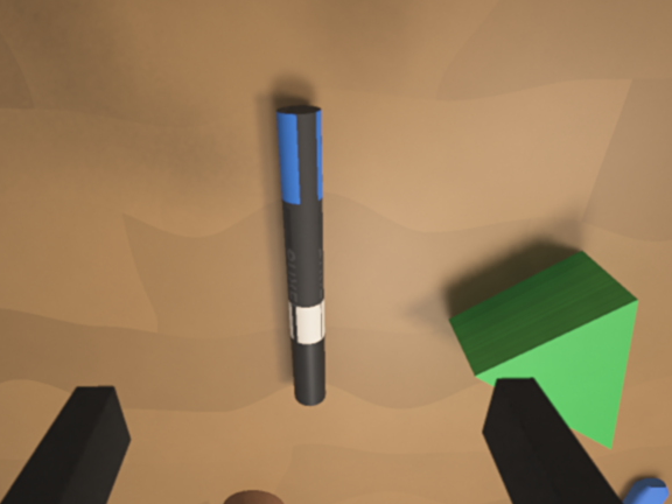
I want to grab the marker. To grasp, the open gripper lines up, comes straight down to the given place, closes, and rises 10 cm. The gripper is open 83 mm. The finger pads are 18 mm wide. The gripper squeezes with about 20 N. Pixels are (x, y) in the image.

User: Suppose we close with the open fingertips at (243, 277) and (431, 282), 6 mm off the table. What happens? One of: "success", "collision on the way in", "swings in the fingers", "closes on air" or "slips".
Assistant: success
